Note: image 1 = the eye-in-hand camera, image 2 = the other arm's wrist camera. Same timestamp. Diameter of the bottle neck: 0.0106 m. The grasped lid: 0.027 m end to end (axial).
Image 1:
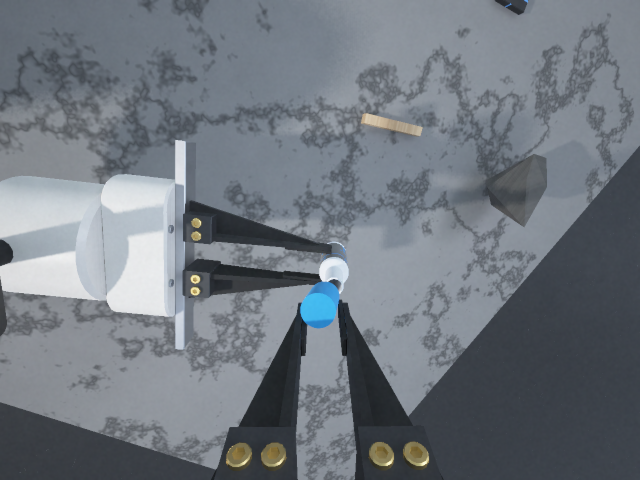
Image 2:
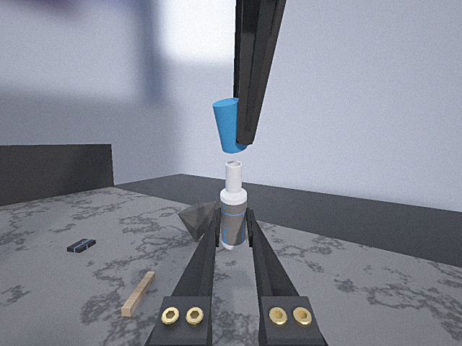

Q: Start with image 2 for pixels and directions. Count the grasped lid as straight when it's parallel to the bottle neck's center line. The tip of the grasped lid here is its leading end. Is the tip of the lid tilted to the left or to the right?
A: The tip is tilted to the right.
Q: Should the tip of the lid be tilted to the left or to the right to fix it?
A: The tip should be tilted to the left.
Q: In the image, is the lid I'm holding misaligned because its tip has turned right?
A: Yes
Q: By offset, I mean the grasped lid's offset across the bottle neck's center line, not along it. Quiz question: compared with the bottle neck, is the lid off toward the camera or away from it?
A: Toward it
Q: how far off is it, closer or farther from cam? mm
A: closer, 4.7 mm
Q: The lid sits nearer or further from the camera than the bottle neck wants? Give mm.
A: Nearer, 4.7 mm.
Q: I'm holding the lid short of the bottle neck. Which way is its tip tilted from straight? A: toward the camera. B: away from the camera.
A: B
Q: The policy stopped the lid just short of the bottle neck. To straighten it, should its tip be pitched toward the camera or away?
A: Its tip should be pitched toward the camera.
